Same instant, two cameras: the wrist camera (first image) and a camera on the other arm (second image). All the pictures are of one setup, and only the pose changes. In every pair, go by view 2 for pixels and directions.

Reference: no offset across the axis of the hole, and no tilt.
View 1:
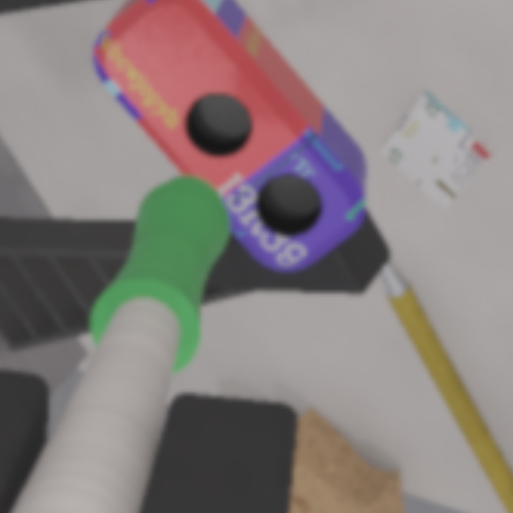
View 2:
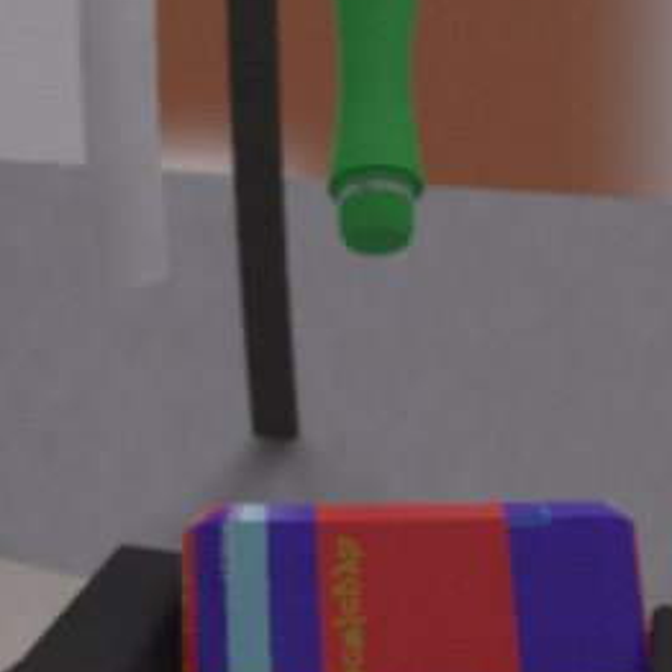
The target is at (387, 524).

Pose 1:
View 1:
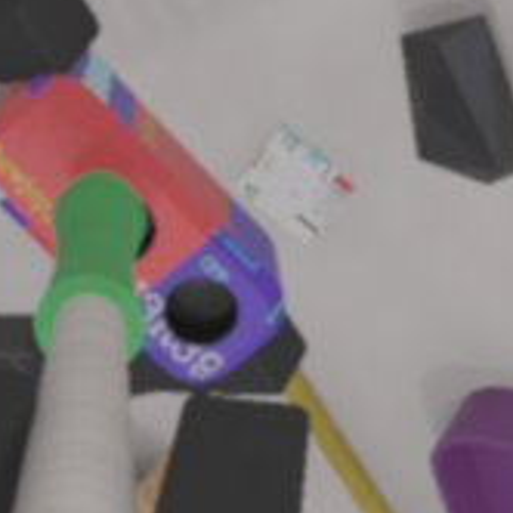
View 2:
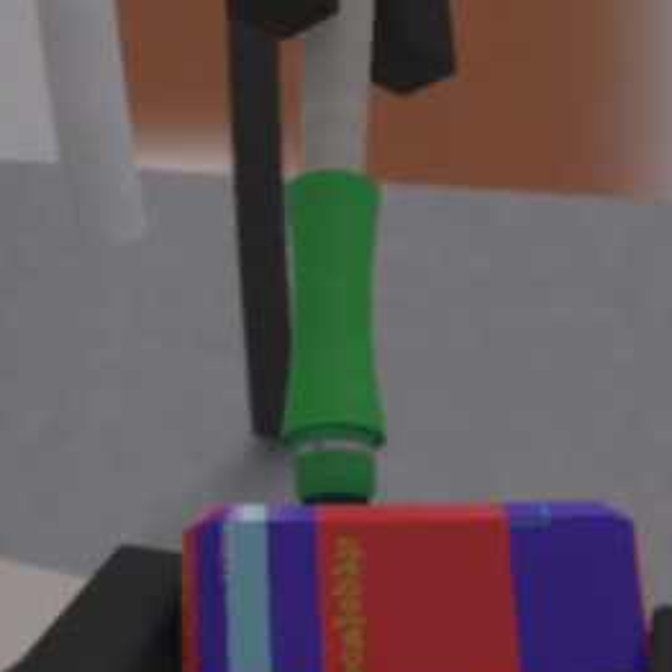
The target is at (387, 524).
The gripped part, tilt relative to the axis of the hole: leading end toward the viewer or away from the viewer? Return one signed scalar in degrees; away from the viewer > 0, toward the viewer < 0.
-0.5
